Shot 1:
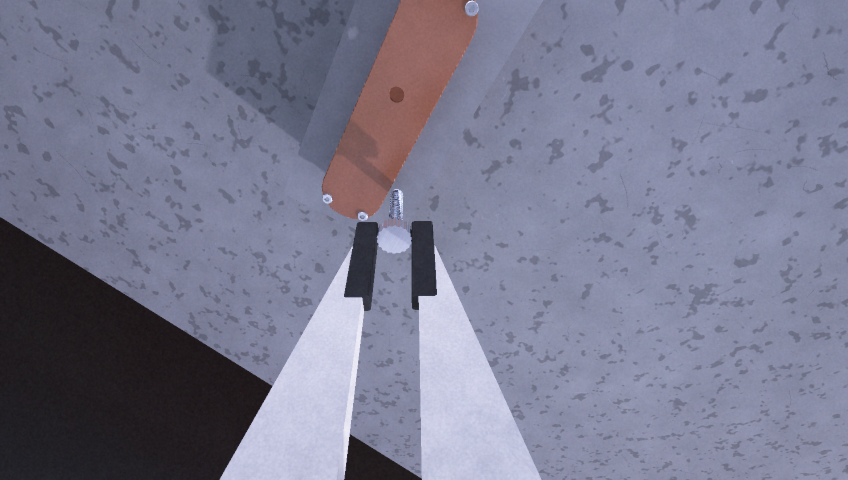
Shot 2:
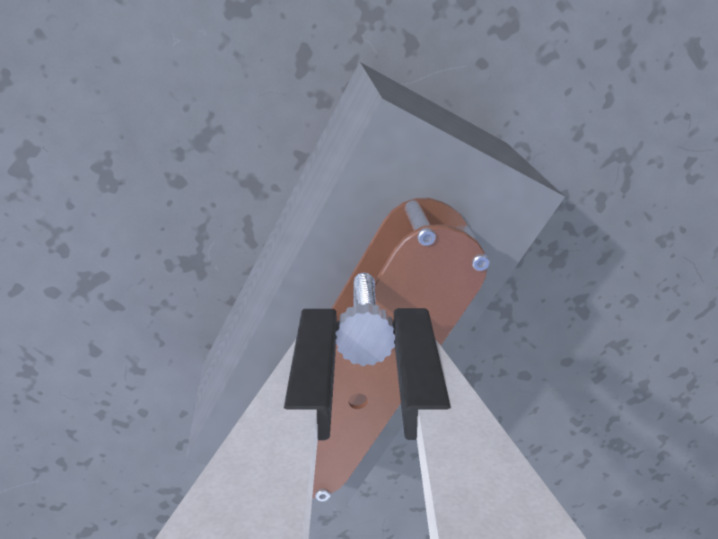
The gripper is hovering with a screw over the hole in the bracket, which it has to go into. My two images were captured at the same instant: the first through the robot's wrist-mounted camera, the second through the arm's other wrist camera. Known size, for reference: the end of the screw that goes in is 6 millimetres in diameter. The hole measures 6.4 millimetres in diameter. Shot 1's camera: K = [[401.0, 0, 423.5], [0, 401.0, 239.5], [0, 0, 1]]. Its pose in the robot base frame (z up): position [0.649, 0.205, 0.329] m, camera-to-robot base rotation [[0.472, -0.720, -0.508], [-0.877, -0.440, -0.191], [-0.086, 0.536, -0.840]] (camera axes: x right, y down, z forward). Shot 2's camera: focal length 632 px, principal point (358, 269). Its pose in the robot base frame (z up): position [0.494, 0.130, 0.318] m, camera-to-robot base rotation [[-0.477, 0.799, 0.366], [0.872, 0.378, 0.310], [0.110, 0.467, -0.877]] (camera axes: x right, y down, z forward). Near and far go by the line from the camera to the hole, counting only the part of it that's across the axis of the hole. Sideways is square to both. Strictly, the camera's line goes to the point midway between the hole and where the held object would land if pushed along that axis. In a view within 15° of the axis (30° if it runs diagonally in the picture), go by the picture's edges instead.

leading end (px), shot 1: (396, 194)
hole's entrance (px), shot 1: (396, 94)
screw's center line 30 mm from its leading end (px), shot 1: (394, 232)
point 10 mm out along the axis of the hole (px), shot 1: (392, 100)
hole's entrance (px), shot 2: (358, 401)
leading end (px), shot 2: (364, 281)
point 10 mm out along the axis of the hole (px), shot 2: (361, 422)
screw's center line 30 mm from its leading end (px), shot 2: (365, 330)
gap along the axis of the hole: 1.4 mm
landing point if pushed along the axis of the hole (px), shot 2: (363, 279)
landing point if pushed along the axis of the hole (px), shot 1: (397, 192)

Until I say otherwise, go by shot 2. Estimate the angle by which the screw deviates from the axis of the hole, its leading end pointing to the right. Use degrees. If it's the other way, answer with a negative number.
5

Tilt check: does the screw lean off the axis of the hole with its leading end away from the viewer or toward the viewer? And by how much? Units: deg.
away, 7°

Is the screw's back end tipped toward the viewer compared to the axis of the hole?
yes

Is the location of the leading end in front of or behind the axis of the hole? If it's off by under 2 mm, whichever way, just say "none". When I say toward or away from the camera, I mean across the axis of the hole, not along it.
in front

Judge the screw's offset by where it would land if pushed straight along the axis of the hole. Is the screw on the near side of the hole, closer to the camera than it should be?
Yes

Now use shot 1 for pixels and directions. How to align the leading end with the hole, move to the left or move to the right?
left

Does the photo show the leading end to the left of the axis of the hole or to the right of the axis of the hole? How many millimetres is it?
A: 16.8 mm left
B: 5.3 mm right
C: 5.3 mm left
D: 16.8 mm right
D
